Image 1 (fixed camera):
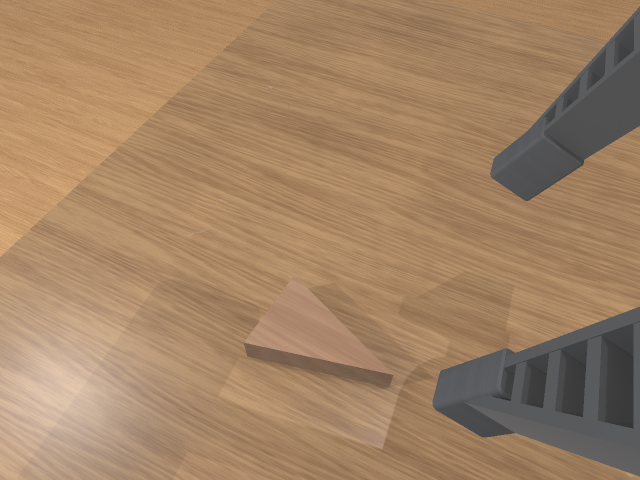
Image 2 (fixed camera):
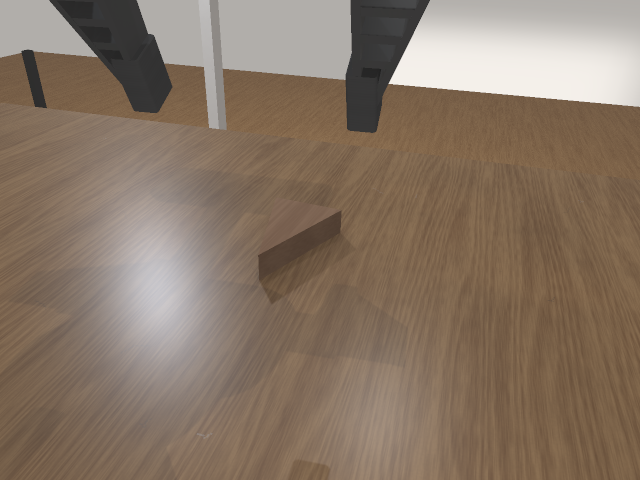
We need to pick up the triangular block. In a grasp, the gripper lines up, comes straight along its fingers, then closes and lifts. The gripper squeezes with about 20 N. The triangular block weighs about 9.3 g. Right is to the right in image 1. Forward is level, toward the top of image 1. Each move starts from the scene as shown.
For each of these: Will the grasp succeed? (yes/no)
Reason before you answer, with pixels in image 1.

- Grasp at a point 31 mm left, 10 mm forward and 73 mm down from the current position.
Open fingertips: (326, 432) and (380, 286)
Their height above the table: 12 mm
Way in: clear.
The fingers overlap it by 5 mm from their tips.
They meet a corner or a slope.
That's too steep for friction to hold.
Answer: no

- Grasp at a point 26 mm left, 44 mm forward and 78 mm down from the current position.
Open fingertips: (339, 349) and (386, 231)
Their height above the table: 8 mm
Way in: a finger hits the triangular block at (359, 367).
Answer: no
